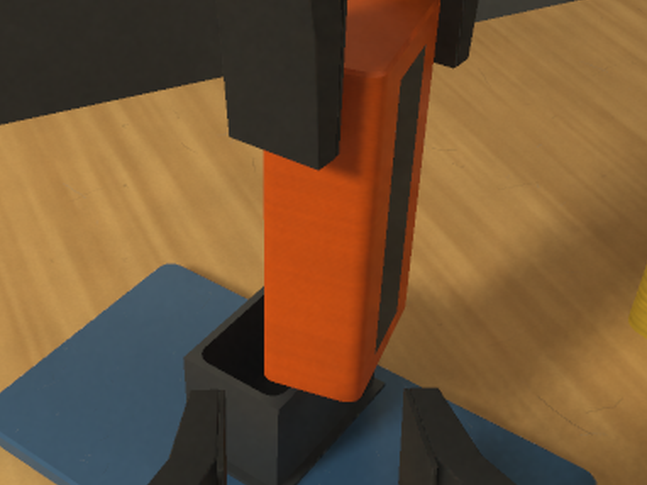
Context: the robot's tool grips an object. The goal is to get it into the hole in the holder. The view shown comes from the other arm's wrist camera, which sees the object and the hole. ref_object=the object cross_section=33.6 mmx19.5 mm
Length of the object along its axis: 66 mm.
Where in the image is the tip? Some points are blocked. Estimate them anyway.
(337, 339)

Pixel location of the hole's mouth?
(285, 329)

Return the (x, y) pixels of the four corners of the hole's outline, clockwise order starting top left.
(195, 356), (293, 267), (371, 304), (276, 400)

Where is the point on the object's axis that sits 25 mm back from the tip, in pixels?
(343, 236)

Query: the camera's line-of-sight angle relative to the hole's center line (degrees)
46

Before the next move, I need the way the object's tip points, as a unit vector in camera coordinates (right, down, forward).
[0.01, 0.77, 0.64]

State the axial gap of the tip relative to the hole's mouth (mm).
3.6

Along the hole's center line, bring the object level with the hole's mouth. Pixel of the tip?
(336, 352)

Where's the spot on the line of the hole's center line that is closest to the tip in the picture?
(286, 316)

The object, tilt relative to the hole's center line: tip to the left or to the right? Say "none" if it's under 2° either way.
none

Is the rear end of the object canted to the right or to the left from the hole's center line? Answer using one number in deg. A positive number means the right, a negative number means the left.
0

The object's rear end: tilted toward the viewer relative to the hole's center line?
no

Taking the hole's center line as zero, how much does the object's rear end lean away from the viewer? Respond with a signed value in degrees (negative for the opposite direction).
3

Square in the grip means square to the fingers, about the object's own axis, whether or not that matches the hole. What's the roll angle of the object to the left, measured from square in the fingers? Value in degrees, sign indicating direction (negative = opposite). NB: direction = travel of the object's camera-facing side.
-14

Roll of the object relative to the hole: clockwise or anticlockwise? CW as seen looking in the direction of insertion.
anticlockwise

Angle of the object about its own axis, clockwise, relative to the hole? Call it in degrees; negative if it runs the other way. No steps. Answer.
-14

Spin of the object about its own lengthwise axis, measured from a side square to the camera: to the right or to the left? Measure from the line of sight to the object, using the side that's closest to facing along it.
left

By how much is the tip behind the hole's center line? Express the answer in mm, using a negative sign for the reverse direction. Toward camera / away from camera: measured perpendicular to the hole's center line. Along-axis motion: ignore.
-5.9
